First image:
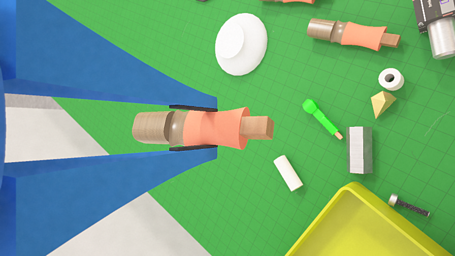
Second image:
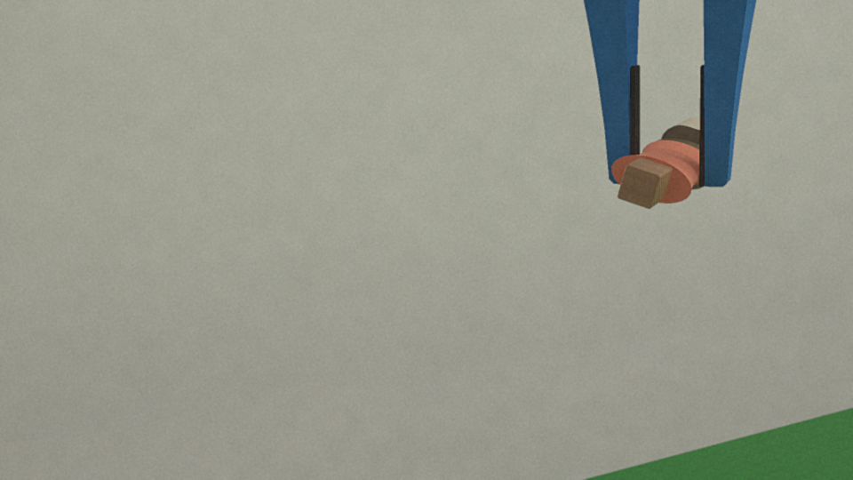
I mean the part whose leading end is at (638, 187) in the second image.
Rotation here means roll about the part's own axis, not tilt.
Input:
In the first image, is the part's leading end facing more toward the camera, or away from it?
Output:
Toward
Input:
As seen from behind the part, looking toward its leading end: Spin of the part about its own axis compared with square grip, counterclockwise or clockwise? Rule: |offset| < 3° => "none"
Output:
Counterclockwise
